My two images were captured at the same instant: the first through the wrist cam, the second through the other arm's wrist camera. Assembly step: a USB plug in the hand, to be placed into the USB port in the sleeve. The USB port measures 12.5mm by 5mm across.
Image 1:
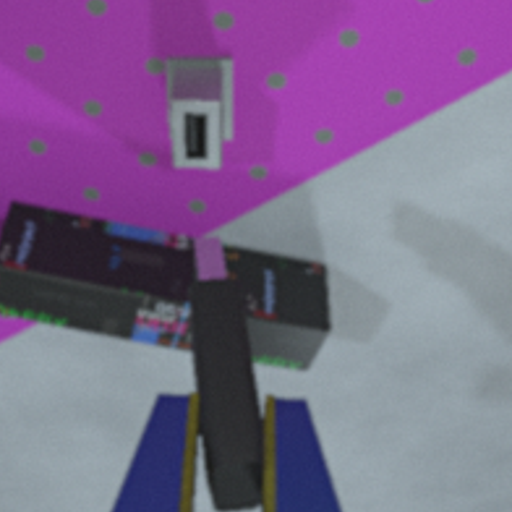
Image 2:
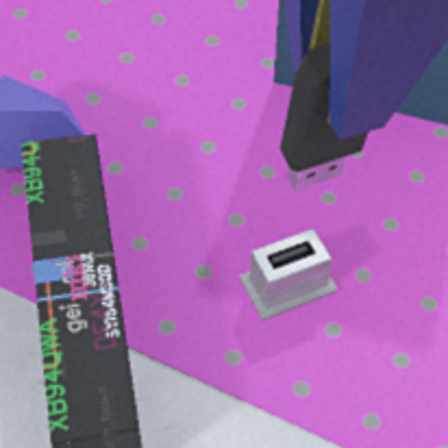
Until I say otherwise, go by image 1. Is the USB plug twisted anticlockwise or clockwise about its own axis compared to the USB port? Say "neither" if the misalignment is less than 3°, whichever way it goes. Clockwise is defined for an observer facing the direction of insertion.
neither

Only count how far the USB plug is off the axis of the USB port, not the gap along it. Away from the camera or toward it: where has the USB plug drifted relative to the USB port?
Toward it

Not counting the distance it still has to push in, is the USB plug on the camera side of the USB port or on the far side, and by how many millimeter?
On the camera side, 1.5 mm.

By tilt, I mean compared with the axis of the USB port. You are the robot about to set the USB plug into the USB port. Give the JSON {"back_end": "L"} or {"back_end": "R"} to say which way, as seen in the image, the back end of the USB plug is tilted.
{"back_end": "R"}
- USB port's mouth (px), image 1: [196, 136]
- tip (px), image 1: [207, 260]
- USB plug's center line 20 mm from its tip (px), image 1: [219, 350]
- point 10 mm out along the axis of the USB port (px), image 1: [193, 167]
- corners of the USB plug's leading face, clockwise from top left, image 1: [194, 237], [220, 235], [219, 281], [195, 283]
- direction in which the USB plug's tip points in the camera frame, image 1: [-0.12, -0.66, 0.74]
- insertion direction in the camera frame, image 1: [0.02, -0.67, 0.74]
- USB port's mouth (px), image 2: [291, 254]
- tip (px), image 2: [313, 176]
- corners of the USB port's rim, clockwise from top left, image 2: [265, 255], [308, 239], [317, 254], [273, 270]
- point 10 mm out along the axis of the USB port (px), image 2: [293, 232]
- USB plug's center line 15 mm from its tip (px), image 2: [323, 140]
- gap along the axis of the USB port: 36.6 mm
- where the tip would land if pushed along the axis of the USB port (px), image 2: [303, 266]
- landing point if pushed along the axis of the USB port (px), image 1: [216, 132]

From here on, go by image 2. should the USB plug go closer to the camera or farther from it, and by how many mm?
farther from the camera, 3.0 mm

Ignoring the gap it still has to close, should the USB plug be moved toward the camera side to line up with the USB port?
No

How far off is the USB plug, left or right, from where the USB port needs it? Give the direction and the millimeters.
3.3 mm right

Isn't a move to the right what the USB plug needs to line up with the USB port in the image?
No

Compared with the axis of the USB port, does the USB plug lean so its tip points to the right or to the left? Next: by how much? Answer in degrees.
4° left
